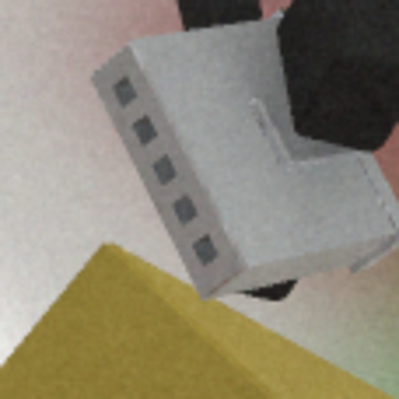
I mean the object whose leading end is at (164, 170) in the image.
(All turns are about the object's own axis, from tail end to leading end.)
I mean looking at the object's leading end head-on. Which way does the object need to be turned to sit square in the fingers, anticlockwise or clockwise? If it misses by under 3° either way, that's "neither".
Anticlockwise
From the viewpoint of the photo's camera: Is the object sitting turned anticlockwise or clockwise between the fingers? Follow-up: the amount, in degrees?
16° clockwise
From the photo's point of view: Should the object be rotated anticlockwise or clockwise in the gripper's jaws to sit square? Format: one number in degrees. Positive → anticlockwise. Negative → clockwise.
+16
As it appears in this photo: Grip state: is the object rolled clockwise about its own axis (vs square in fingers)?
Yes
